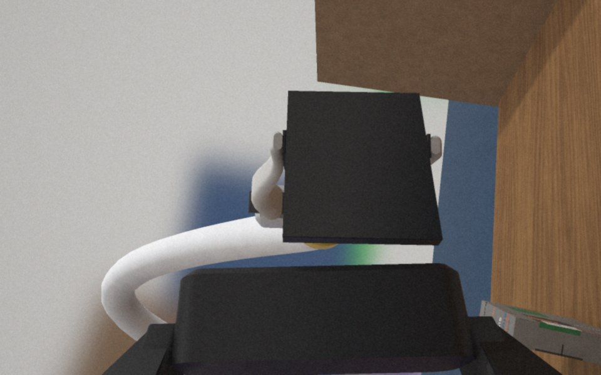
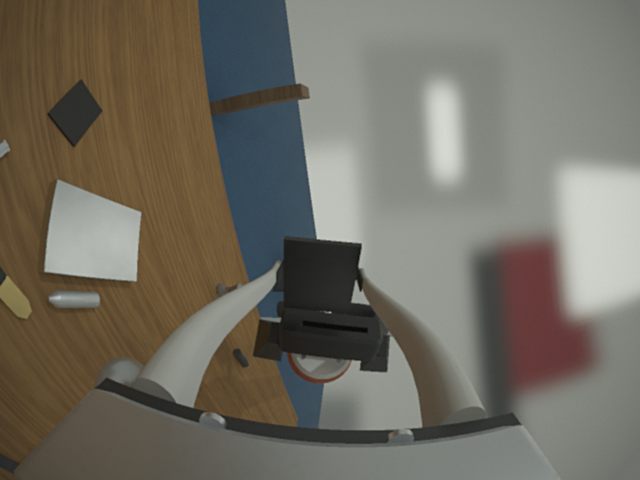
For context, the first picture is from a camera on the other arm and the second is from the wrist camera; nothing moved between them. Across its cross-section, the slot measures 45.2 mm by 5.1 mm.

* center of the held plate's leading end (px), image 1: [361, 241]
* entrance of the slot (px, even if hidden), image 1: [310, 281]
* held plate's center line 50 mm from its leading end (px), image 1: [353, 104]
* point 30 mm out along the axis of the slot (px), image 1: [307, 189]
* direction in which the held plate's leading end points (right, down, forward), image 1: [-0.02, 0.87, -0.50]
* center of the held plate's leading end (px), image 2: [316, 308]
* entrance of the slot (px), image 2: [335, 326]
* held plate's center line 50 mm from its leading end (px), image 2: [322, 247]
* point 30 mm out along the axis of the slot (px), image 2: [342, 295]
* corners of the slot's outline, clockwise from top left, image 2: [302, 319], [367, 327], [367, 332], [302, 325]
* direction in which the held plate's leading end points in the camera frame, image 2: [-0.08, 0.87, 0.49]
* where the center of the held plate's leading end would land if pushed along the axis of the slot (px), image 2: [315, 318]
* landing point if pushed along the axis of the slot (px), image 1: [364, 273]
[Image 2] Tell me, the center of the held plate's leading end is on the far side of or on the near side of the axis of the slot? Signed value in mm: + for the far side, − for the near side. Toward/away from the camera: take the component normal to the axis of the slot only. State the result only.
4.5
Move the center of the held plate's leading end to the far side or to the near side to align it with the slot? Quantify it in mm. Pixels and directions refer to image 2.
near side, 4.5 mm
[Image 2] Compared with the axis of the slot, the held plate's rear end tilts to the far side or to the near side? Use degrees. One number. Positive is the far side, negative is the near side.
0
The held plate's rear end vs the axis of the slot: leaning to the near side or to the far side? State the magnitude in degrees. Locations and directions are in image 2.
0°
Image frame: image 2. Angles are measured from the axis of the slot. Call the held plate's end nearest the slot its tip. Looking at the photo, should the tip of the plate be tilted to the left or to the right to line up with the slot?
To the left.
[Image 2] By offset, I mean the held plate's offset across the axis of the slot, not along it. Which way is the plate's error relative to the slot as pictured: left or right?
Left
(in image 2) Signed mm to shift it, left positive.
-14.9 mm
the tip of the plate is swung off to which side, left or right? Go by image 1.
left
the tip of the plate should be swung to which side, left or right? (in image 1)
right
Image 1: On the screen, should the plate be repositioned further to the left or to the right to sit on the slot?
It should be repositioned further to the left.
